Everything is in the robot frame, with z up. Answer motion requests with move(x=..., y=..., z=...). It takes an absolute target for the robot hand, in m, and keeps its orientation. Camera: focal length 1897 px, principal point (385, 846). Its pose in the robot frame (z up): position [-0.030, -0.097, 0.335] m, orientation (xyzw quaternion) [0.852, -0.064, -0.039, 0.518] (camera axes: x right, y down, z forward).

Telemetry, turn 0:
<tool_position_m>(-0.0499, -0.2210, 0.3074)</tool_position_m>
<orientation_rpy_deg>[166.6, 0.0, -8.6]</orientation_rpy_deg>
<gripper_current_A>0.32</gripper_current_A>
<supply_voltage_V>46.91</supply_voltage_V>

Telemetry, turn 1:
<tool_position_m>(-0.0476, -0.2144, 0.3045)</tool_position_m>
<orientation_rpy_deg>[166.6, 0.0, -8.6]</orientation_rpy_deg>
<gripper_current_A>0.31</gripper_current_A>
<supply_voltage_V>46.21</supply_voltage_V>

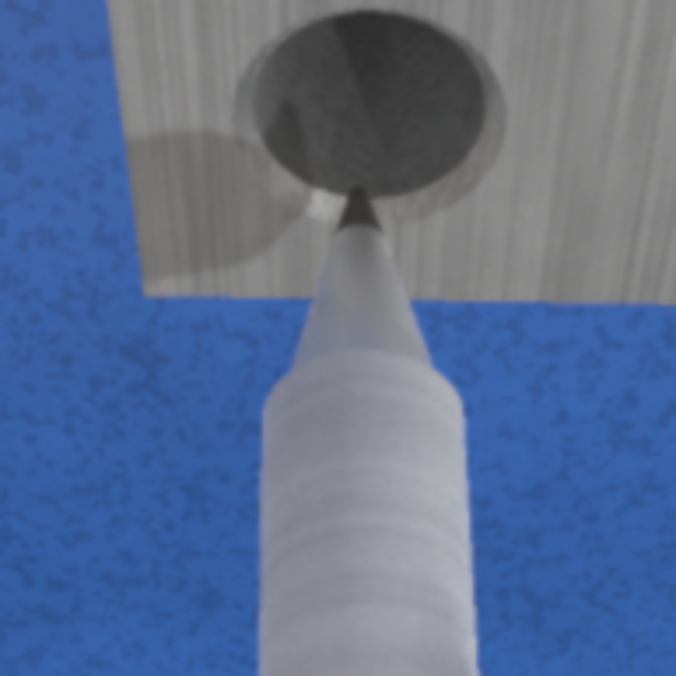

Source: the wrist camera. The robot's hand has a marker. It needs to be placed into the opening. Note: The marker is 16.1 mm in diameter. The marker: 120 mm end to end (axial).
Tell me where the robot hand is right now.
(-0.0476, -0.2144, 0.3045)
